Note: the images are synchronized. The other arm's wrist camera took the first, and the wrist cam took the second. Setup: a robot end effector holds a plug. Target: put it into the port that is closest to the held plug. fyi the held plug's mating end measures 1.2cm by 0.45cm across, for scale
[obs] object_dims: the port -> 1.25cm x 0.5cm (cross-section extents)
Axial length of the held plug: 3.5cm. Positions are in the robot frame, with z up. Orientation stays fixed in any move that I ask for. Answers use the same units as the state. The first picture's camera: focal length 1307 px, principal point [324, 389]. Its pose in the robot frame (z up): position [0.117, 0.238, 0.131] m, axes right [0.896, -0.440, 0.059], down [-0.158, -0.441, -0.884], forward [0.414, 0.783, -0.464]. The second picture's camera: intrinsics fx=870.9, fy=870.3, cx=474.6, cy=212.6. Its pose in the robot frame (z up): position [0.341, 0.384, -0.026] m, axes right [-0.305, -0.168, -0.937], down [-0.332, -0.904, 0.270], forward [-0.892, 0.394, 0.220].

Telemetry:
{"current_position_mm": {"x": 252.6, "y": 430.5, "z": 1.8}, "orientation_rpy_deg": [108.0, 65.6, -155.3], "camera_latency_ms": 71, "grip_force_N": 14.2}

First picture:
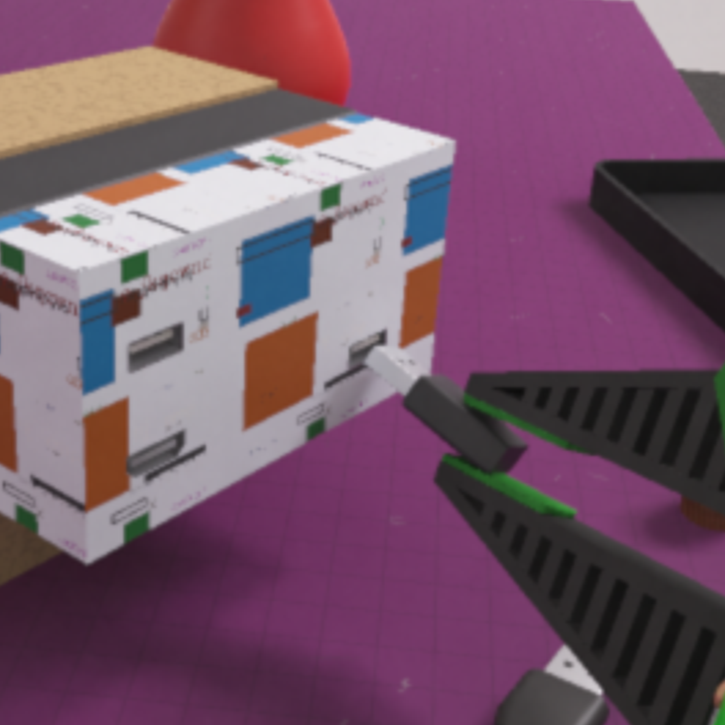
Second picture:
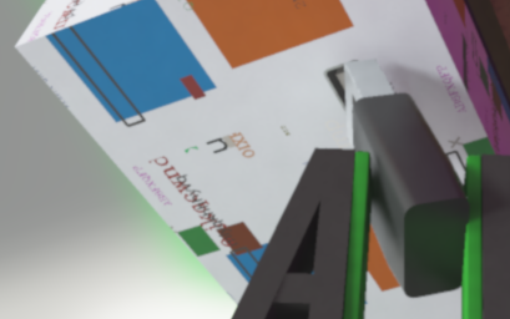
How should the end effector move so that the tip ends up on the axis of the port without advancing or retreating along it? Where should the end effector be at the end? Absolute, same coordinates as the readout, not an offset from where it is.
{"x": 251.0, "y": 429.8, "z": 2.9}
